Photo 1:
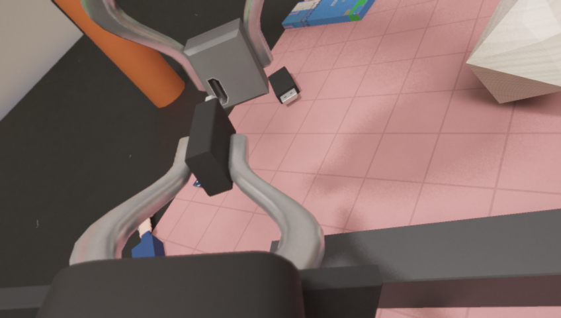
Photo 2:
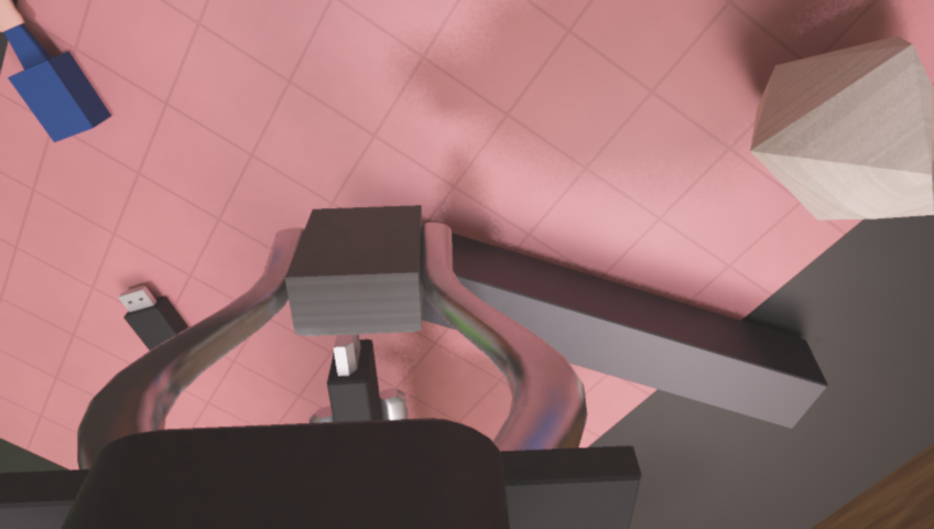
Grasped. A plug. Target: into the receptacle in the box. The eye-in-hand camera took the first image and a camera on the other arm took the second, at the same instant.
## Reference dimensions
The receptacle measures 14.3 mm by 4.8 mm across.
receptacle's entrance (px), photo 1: (219, 91)
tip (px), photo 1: (218, 108)
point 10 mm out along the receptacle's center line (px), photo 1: (217, 102)
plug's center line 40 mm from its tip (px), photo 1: (210, 163)
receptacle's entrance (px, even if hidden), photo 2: (338, 286)
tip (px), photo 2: (346, 330)
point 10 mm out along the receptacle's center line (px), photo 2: (343, 320)
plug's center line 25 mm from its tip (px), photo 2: (357, 406)
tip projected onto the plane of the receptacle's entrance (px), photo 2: (339, 284)
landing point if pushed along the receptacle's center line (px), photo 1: (220, 92)
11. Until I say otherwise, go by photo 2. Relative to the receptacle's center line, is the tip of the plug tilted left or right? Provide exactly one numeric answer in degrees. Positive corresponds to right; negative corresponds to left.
-1
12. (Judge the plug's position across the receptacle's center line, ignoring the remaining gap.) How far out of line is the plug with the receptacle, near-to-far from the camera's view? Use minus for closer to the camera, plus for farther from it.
+1.0 mm
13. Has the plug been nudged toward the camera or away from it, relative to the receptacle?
Away from it
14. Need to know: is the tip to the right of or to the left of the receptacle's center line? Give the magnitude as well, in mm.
right, 0.4 mm
